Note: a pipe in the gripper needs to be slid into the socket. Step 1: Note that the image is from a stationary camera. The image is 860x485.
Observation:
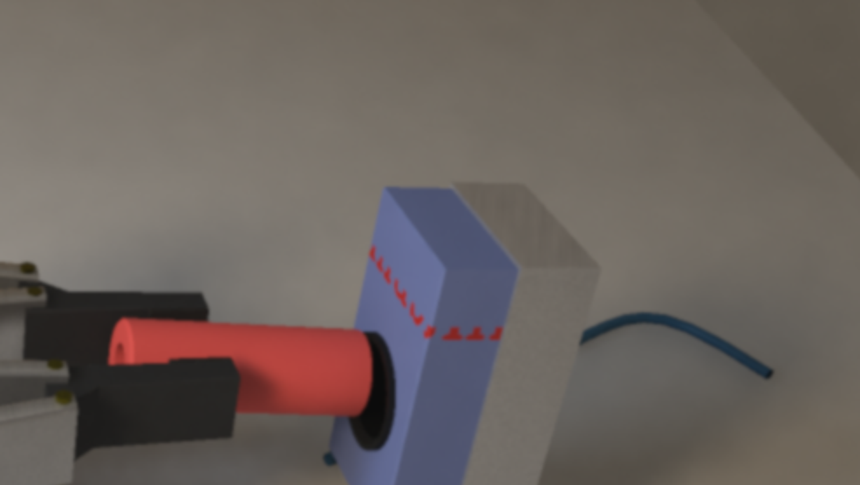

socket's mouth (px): [366, 391]
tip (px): [354, 372]
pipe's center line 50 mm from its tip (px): [193, 366]
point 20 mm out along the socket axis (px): [302, 392]
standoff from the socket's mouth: 2.4 mm
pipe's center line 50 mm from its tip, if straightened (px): [191, 374]
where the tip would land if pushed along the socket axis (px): [361, 372]
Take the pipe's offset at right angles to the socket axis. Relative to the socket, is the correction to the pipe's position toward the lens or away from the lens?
Toward the lens
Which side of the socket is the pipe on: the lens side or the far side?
the far side
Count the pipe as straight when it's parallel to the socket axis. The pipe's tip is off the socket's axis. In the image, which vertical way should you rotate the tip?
Up
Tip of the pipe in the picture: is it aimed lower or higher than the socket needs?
lower
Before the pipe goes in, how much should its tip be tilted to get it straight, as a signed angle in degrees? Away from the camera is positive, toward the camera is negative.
-2°
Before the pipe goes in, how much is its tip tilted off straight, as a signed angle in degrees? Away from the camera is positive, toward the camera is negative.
+2°
